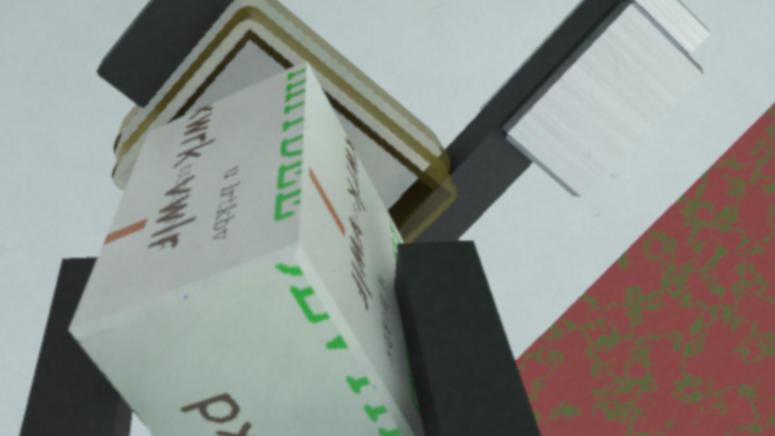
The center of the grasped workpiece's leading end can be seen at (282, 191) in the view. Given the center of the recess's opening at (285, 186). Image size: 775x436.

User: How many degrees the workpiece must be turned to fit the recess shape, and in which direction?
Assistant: 22° counterclockwise

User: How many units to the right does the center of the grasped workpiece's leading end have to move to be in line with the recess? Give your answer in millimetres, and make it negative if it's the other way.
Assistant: 0.6

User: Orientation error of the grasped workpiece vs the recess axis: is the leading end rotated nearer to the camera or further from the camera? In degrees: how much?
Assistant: Nearer, 5 degrees

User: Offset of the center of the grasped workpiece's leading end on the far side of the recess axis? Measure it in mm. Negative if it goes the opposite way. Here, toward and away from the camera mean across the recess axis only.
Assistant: -0.6

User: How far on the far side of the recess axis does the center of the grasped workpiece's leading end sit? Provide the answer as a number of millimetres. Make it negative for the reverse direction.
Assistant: -0.6

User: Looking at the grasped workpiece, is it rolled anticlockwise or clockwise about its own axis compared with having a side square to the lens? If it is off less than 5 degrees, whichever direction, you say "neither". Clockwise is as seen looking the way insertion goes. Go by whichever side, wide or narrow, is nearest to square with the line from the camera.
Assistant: Anticlockwise

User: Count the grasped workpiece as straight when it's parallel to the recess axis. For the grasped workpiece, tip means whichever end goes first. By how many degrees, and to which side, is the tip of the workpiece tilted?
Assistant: 5° to the right

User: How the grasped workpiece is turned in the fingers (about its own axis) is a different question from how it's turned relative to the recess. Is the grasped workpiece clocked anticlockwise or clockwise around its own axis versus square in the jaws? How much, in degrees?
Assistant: Anticlockwise, 25 degrees
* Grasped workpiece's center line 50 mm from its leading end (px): (264, 415)
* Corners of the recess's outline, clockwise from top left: (249, 43), (436, 195), (316, 311), (132, 177)
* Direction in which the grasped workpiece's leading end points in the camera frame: [0.08, -0.47, 0.88]
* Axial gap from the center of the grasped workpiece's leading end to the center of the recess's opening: 2.9 mm
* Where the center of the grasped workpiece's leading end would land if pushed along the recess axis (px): (282, 183)
